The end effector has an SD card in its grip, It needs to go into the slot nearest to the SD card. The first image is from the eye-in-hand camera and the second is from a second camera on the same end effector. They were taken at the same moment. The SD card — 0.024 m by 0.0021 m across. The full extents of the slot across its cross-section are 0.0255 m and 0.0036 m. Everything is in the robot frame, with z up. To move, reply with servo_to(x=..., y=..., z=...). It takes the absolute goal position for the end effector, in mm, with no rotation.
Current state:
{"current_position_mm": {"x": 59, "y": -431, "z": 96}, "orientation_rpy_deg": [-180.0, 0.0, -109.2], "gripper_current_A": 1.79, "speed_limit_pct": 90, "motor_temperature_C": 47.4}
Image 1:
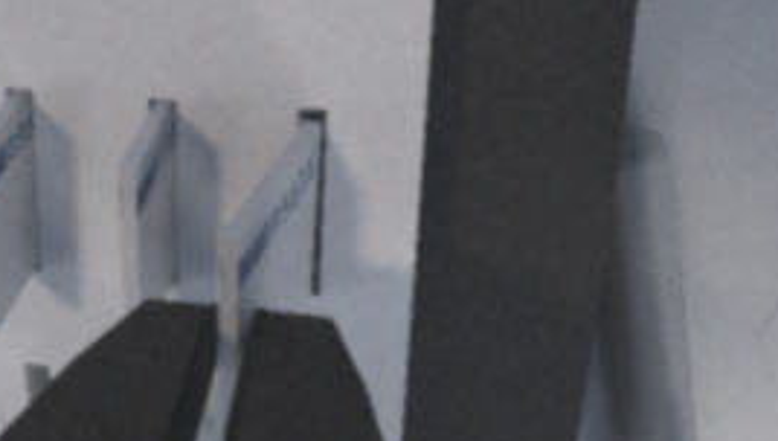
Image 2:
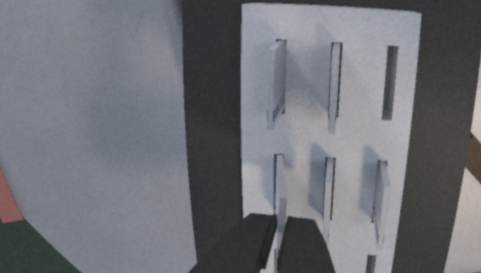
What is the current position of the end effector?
{"x": 59, "y": -431, "z": 96}
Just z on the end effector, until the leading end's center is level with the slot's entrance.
servo_to(x=59, y=-431, z=96)
